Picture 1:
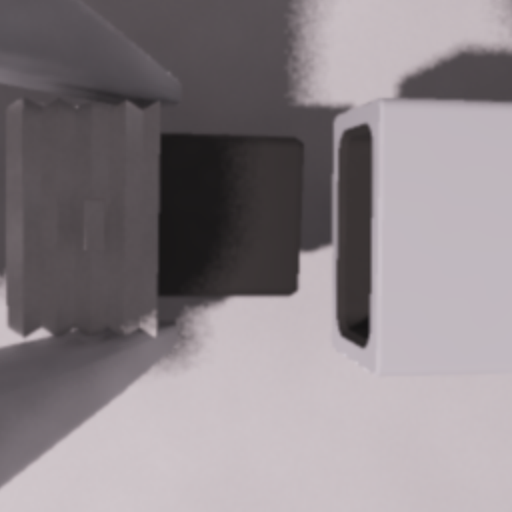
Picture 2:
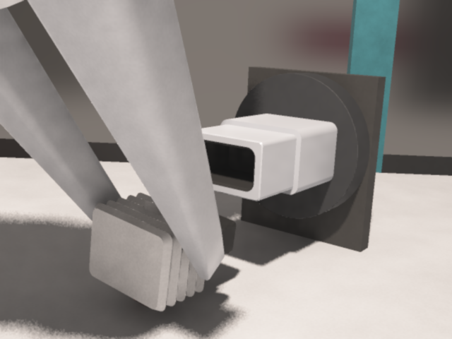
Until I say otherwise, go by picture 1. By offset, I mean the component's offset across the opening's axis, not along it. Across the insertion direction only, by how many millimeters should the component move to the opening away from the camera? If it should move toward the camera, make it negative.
-23.4 mm

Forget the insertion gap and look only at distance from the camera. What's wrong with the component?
Too far from the camera.

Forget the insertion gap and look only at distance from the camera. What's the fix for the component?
Move it toward the camera.

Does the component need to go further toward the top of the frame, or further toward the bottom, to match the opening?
Further toward the bottom

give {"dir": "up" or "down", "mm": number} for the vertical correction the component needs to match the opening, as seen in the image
{"dir": "down", "mm": 2.9}
